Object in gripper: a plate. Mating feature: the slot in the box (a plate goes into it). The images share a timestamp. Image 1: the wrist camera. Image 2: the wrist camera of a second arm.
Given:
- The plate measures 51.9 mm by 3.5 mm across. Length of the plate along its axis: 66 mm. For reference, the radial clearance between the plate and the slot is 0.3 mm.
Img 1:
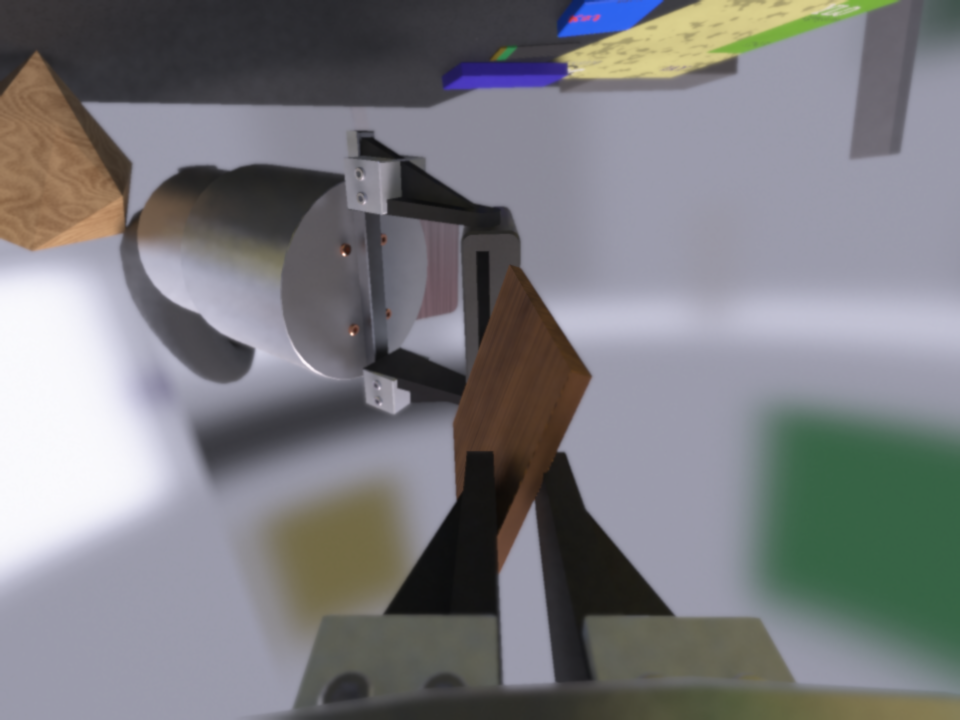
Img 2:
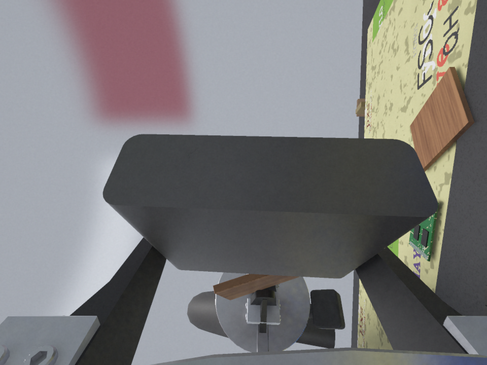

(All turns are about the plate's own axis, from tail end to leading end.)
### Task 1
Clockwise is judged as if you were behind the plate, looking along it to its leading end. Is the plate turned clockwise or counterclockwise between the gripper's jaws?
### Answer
Clockwise

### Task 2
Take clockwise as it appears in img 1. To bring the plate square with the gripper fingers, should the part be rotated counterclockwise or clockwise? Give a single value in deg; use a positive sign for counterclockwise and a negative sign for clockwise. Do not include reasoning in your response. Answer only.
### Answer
19

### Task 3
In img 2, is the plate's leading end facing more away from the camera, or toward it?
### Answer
Toward

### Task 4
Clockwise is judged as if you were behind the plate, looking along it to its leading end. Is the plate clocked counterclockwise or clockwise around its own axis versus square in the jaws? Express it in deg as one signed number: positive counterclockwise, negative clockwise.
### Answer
-19
